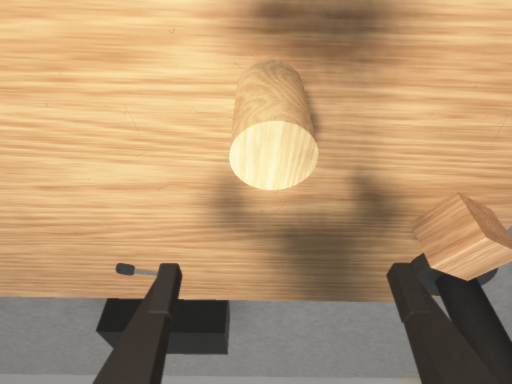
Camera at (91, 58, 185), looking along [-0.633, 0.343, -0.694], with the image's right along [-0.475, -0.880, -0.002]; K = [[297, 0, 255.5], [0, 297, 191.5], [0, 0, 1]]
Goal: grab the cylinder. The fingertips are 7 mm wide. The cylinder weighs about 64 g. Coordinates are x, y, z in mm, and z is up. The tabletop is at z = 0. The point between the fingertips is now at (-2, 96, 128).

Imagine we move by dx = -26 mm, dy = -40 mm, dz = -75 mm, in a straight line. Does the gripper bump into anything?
Yes
